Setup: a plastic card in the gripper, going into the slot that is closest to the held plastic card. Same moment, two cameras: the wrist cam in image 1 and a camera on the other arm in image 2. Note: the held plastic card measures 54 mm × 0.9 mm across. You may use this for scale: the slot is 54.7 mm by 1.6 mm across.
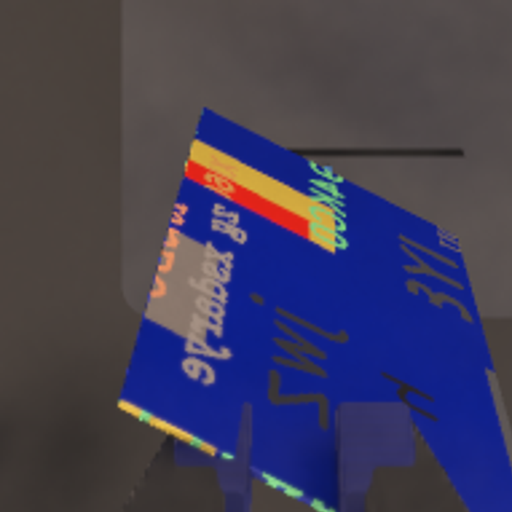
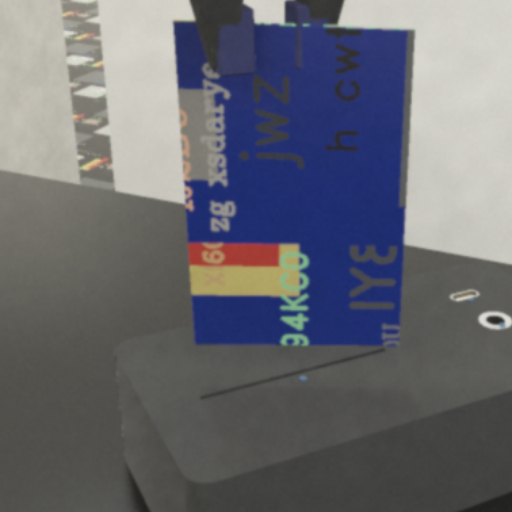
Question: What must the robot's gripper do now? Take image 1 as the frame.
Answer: Twist the plastic card 27 deg counterclockwise, as seen from its back end. Then guide it straight in.

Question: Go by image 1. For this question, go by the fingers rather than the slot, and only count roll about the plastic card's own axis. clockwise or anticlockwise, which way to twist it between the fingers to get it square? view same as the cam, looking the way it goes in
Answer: anticlockwise

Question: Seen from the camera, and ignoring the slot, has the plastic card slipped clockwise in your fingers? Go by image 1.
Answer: Yes
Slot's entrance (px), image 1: (327,152)
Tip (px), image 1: (329,173)
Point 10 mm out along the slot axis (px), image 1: (329,173)
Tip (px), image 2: (297,344)
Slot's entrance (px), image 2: (297,372)
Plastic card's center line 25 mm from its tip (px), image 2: (297,262)
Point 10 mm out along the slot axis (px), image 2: (297,341)
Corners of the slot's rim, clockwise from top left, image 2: (202,395), (381,348), (384,351), (204,399)
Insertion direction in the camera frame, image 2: [-0.06, 0.89, 0.46]
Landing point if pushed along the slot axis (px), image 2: (297,373)
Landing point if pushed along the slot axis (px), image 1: (327,154)
